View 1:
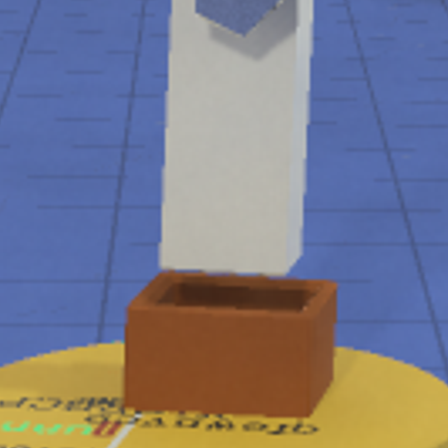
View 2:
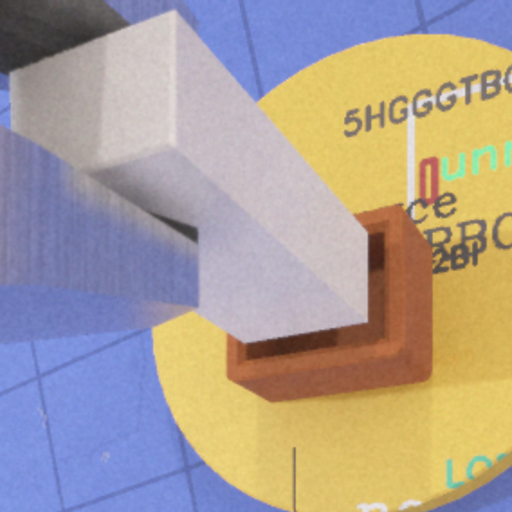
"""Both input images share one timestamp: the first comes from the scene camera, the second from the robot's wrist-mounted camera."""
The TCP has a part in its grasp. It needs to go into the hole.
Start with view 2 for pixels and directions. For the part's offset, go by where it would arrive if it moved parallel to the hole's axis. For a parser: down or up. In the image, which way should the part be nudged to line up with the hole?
up

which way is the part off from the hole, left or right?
right

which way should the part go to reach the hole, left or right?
left
